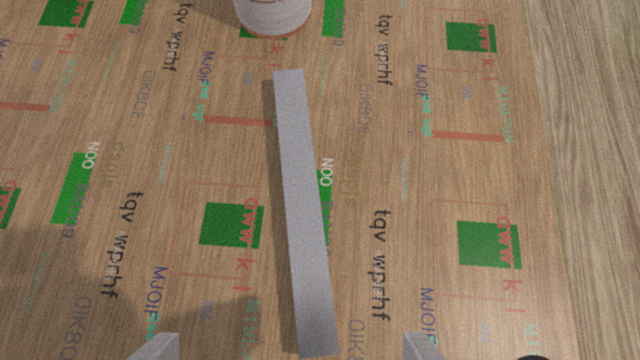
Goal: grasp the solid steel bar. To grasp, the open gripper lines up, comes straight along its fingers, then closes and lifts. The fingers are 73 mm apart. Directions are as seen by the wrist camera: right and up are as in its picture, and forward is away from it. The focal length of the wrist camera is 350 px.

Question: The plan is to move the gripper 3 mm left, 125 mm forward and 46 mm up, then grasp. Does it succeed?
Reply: Yes.

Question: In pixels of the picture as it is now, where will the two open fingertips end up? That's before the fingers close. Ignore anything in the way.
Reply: (248, 198) and (355, 197)

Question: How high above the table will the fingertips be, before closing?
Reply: 10 mm

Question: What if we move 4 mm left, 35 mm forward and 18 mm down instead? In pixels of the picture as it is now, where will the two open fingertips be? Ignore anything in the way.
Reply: (203, 357) and (374, 357)
